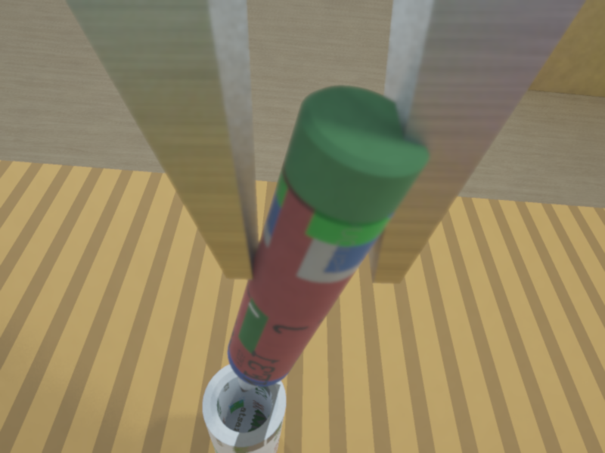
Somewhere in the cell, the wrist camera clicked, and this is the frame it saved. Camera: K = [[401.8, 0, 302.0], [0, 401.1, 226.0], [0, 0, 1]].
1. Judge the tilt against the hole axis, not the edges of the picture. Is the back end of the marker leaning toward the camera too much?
Yes
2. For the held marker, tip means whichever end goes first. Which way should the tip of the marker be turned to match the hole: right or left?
Right
